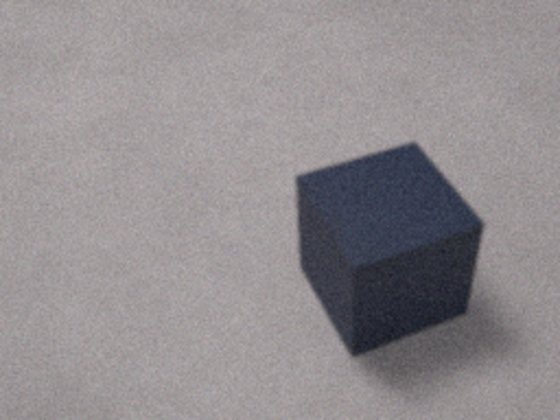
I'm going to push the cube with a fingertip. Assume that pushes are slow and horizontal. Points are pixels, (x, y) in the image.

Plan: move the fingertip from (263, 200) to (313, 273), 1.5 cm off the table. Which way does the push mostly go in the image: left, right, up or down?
down

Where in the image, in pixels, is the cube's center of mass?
(384, 247)

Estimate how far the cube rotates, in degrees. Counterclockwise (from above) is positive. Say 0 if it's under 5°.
31
